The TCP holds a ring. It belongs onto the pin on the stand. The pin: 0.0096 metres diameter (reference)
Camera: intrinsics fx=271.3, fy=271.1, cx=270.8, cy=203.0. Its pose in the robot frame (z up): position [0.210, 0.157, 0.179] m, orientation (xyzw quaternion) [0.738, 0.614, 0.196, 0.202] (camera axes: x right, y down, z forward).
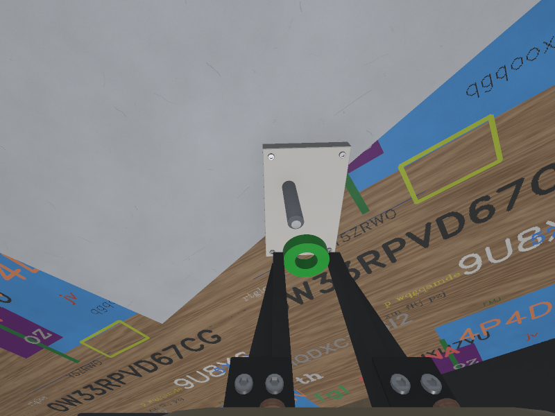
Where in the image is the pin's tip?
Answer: [296, 224]
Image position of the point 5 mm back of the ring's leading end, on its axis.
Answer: [305, 258]
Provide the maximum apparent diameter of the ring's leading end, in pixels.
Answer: 44
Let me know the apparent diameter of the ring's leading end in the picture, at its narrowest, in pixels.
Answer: 33
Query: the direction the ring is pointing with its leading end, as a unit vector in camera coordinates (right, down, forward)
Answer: [0.00, -0.53, 0.85]
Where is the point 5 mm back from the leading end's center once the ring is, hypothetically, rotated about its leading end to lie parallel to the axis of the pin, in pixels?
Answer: [306, 258]
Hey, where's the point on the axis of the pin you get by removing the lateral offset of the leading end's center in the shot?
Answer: [301, 248]
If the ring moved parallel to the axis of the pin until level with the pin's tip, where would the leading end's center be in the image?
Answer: [299, 227]
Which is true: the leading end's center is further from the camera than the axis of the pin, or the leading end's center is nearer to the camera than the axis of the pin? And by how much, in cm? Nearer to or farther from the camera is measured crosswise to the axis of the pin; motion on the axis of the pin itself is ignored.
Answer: 0.2 cm further
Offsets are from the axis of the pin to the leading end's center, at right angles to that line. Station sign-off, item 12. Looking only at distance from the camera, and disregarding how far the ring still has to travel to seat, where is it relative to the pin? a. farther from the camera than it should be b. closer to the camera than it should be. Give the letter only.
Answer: a
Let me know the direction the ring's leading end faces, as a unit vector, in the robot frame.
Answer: [0.01, 0.04, -1.00]
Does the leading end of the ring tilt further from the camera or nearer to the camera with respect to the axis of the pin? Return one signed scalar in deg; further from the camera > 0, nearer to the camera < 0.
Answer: 1
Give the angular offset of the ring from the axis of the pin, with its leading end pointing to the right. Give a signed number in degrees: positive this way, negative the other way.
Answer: 2
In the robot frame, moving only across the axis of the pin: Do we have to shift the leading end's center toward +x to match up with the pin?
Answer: No
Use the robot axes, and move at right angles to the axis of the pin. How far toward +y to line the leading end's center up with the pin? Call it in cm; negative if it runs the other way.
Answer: -0.2
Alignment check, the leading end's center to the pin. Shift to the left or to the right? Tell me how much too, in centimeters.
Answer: 0.2 cm left
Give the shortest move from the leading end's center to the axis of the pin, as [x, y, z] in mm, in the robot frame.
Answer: [-2.3, -1.7, 0.0]
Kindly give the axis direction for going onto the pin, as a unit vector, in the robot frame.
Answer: [0.00, 0.00, -1.00]
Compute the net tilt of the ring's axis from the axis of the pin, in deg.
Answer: 2
